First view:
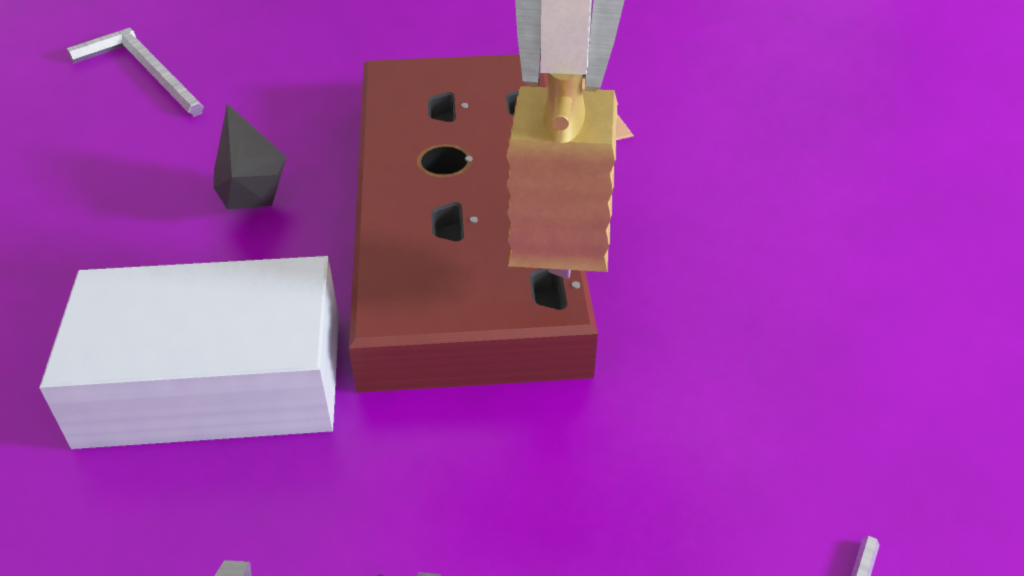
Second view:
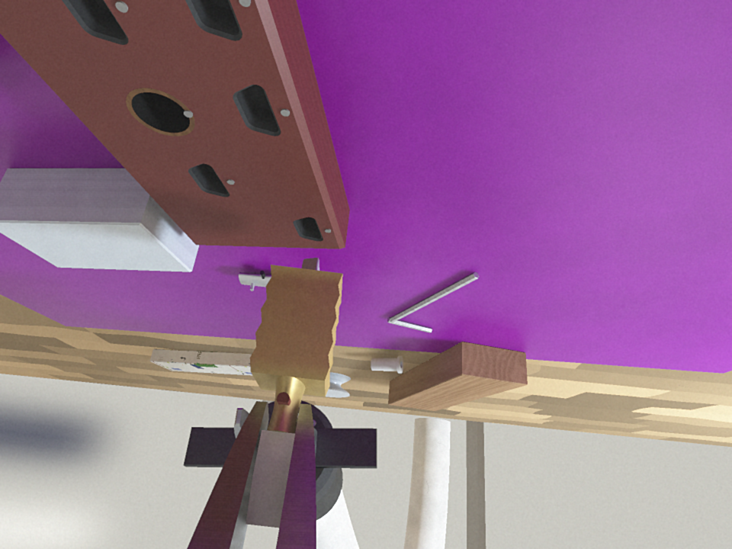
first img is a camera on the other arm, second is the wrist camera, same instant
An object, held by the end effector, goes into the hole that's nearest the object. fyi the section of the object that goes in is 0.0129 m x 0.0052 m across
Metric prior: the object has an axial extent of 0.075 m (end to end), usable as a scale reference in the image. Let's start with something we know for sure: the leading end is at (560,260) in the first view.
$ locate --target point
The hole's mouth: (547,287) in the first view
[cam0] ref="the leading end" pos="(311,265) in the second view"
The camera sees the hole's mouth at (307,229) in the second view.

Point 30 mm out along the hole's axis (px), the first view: (551,189)
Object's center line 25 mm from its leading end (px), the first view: (562,171)
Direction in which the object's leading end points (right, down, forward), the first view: [0.01, 0.75, 0.66]
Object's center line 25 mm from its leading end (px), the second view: (298,338)
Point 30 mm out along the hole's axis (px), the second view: (293,314)
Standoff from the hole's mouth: 12 mm
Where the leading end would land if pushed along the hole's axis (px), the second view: (316,235)
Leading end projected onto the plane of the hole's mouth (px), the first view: (558,296)
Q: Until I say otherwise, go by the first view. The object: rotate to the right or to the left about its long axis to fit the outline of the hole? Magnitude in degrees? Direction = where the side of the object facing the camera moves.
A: 10.1 degrees right
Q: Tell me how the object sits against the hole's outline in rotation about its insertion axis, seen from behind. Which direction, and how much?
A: Clockwise, 10.1 degrees
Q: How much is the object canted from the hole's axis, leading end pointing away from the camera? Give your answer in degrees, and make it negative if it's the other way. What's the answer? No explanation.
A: -2.6
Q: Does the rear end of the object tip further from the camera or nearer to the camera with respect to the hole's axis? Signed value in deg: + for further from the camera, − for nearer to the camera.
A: 2.6
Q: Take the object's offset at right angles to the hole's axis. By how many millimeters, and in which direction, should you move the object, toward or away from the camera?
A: 3 mm away from the camera
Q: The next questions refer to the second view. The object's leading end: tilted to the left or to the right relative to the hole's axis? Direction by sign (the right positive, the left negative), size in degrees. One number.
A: 1.1
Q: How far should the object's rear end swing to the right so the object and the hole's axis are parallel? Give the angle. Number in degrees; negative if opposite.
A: 1.1
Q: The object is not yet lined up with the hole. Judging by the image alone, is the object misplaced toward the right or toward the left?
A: Toward the right
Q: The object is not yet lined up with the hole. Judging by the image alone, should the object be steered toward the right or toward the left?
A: Toward the left
